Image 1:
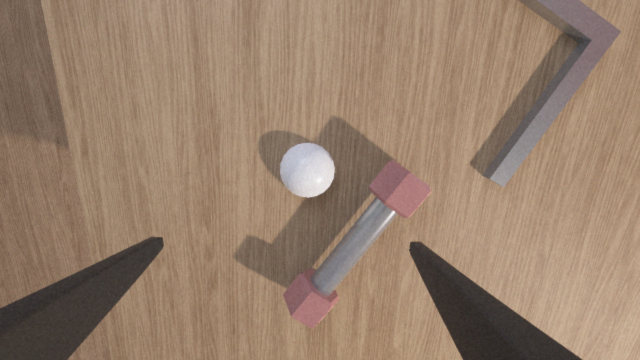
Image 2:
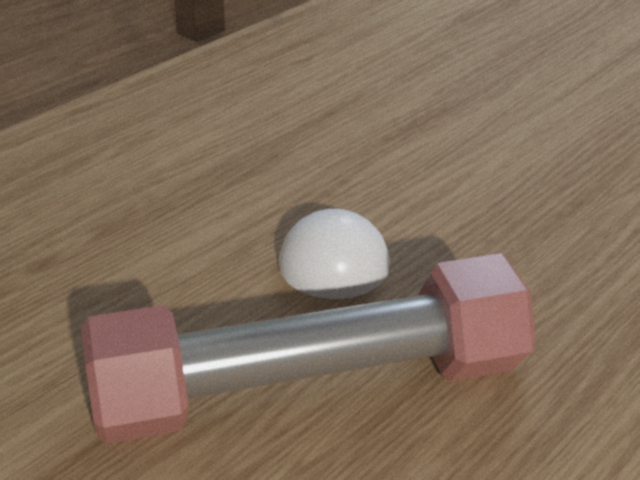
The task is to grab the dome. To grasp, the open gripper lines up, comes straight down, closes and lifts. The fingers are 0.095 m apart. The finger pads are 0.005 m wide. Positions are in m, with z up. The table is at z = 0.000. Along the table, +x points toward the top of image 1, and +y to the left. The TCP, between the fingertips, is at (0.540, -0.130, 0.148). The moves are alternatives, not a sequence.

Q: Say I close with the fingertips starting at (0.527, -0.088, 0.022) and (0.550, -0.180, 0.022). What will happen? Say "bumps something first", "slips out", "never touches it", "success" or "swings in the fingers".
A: slips out

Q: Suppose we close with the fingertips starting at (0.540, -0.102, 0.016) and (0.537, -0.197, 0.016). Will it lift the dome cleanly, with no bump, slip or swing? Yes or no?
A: No
